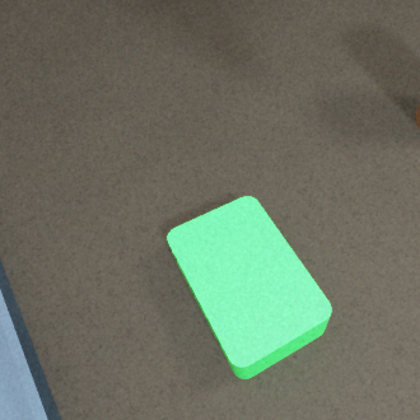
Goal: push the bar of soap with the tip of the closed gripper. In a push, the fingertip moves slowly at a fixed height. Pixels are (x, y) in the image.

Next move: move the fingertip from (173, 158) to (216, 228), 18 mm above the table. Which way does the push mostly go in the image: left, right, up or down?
down

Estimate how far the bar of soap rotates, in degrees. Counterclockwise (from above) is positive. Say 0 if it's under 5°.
0
